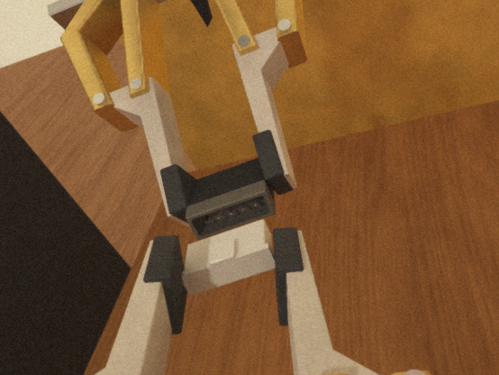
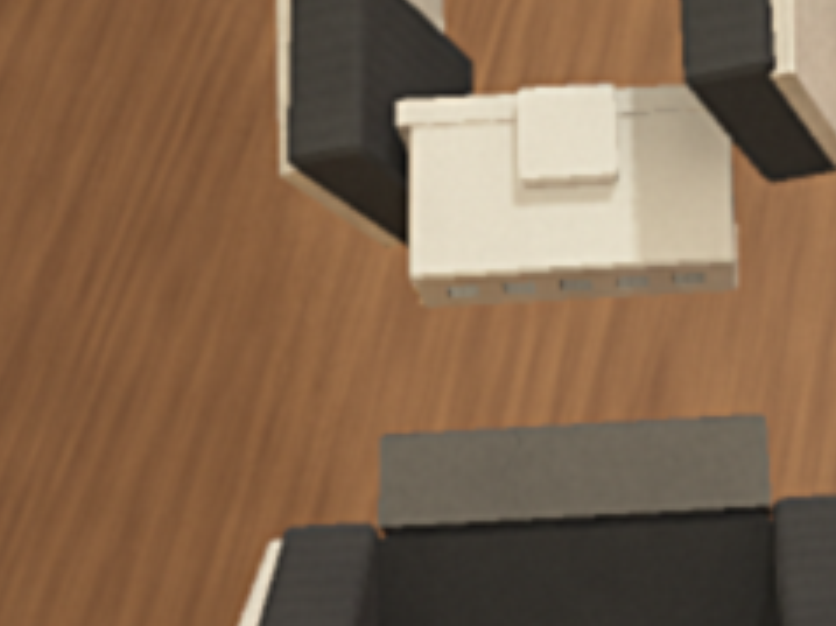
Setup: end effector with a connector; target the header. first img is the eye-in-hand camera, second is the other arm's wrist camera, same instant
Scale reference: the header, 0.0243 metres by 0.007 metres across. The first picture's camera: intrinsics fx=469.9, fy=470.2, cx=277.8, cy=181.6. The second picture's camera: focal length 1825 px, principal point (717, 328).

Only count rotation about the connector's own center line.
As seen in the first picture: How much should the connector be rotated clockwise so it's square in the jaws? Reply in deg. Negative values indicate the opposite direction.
17.9
